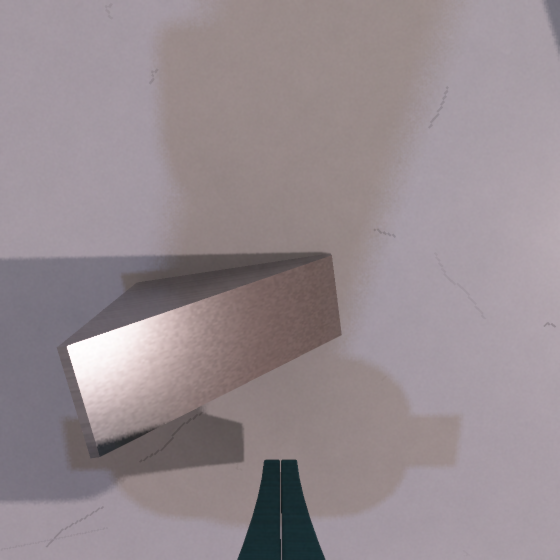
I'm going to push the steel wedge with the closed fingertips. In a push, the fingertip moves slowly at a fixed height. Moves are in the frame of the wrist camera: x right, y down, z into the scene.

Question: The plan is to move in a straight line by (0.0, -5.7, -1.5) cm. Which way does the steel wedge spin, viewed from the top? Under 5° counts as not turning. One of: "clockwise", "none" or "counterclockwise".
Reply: counterclockwise
